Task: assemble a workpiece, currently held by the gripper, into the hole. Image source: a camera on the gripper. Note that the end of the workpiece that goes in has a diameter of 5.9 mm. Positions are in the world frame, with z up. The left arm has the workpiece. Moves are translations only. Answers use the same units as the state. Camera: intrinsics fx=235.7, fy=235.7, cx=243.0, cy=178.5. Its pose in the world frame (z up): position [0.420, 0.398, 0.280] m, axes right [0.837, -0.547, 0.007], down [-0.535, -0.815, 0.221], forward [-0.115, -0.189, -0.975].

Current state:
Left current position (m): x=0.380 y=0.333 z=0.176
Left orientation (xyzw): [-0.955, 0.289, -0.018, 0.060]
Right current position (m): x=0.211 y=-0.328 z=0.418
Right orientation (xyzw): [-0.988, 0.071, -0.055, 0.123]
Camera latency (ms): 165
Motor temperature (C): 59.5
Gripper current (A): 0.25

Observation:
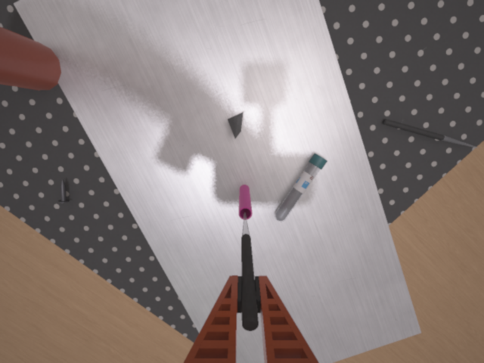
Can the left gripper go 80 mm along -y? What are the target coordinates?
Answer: x=0.380 y=0.253 z=0.176

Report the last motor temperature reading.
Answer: 59.5 C
